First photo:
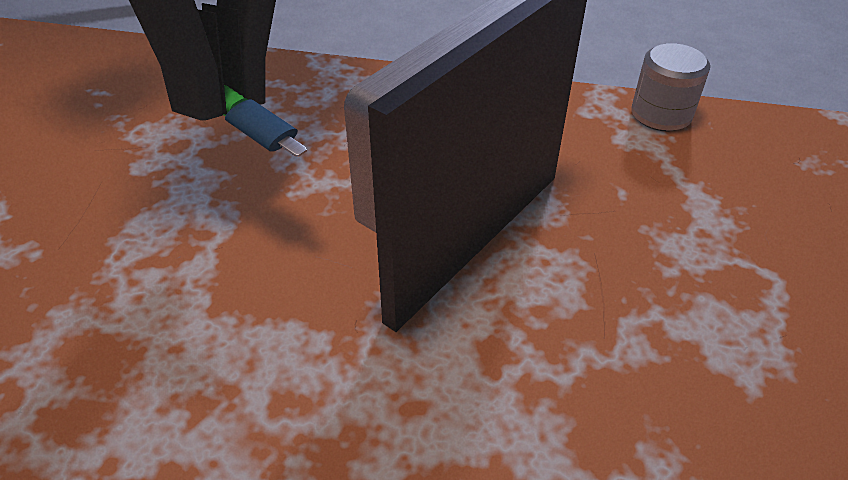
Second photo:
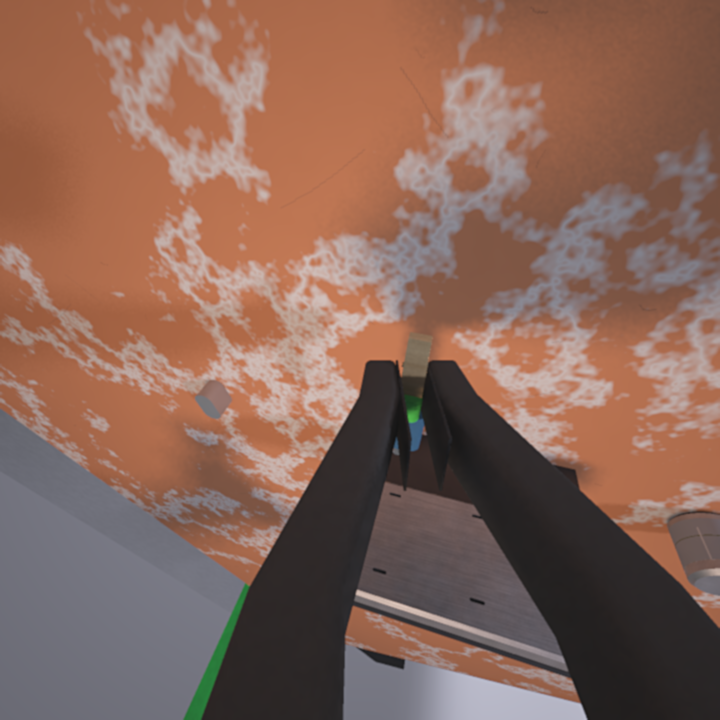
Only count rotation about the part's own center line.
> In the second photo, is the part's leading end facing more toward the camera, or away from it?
Away
